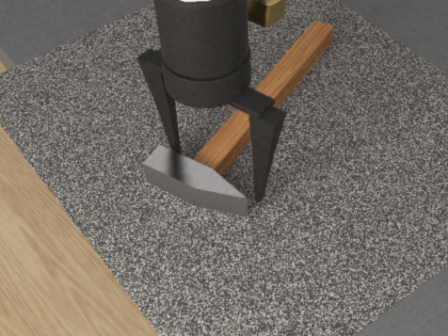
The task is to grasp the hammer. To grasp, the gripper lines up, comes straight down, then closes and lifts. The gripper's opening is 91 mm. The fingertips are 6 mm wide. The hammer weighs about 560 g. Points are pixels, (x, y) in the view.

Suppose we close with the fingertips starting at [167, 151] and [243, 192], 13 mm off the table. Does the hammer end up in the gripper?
Yes.
